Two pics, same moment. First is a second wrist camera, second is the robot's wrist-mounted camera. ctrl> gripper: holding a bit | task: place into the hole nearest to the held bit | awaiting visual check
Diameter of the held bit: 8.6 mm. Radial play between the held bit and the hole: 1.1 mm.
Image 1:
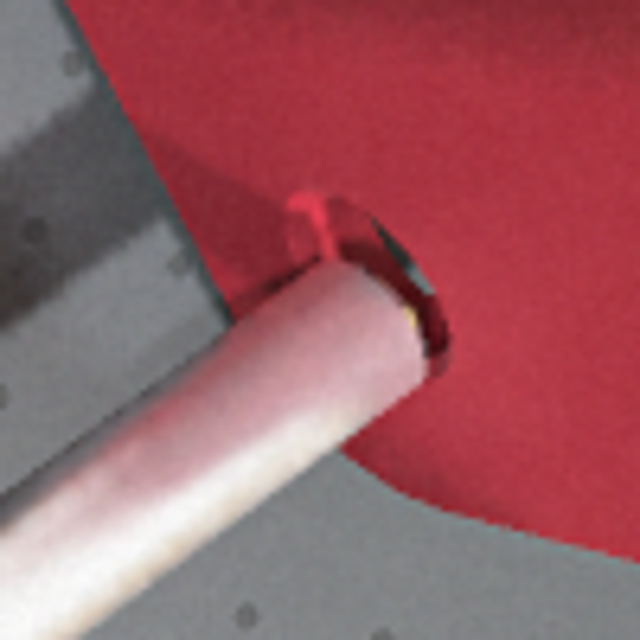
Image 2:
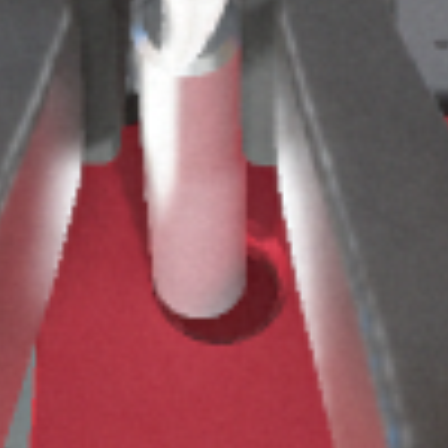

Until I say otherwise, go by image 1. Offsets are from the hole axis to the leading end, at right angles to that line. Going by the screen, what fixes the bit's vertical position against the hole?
Bring it higher
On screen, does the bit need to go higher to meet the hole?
Yes
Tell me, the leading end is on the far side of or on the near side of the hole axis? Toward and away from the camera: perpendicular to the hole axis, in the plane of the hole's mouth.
far side
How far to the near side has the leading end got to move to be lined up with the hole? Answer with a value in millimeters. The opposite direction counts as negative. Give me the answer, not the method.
0.7
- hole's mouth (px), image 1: [365, 285]
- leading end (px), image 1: [379, 315]
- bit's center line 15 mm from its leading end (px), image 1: [173, 467]
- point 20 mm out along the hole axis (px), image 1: [88, 490]
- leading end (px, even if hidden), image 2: [200, 277]
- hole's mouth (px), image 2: [220, 277]
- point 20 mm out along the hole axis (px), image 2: [216, 165]
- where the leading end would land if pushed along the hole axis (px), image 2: [200, 278]
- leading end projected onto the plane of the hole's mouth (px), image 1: [381, 313]
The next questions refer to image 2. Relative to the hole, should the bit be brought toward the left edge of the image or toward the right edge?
It should be brought toward the right edge.
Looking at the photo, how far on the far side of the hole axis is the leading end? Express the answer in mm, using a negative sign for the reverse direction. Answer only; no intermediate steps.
0.0
